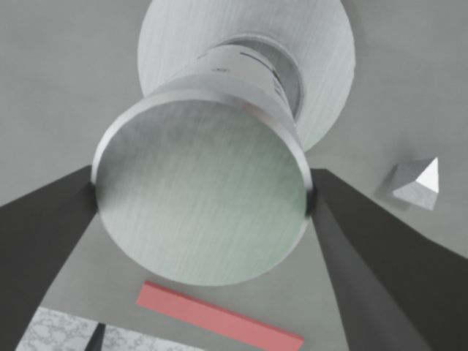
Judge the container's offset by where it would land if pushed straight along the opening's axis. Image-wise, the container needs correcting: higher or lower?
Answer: Lower

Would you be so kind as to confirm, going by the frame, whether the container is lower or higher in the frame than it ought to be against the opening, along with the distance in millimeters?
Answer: Higher, 2.4 mm

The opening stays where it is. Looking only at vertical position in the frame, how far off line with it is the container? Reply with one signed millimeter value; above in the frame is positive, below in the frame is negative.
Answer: +2.4 mm

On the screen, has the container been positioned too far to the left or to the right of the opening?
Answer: It has been positioned too far to the left.

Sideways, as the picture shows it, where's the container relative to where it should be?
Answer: Too far left

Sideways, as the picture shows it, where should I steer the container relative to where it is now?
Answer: Further right
